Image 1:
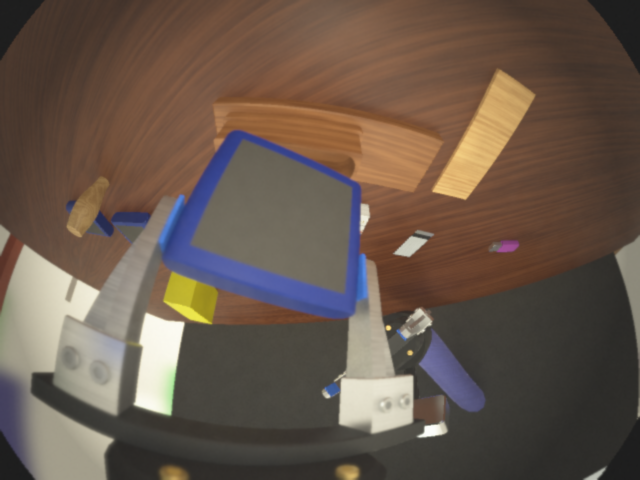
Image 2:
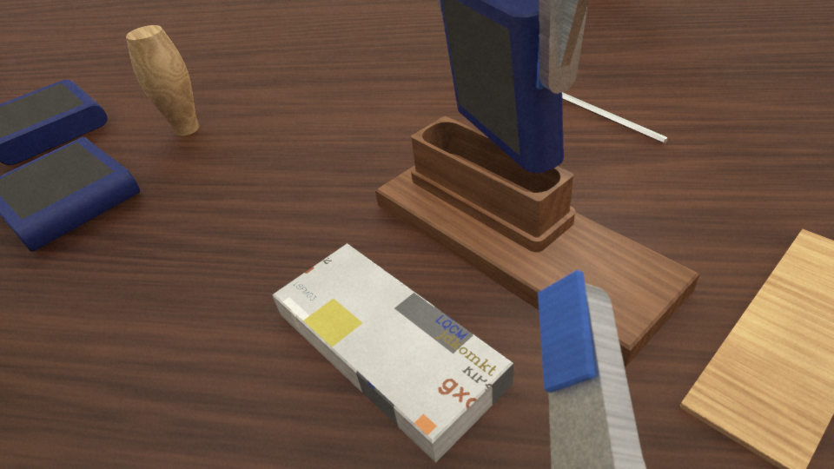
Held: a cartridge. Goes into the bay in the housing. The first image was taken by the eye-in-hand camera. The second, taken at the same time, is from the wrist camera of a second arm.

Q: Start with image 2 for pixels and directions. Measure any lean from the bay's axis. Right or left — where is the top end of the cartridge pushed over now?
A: It is pushed over to the left.

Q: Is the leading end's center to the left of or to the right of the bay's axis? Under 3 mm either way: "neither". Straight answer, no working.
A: Right

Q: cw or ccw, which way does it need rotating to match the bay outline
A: ccw

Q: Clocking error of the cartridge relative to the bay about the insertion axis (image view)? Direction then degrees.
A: CW 19 deg
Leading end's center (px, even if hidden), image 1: (295, 166)
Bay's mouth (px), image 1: (285, 161)
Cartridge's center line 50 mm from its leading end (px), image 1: (263, 288)
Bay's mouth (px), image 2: (486, 154)
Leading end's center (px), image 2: (506, 132)
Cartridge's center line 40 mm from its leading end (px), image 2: (494, 24)
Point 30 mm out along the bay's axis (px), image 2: (484, 80)
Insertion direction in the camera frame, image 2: [0.10, 0.73, 0.67]
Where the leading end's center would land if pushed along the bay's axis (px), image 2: (505, 152)
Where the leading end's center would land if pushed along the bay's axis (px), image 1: (297, 153)
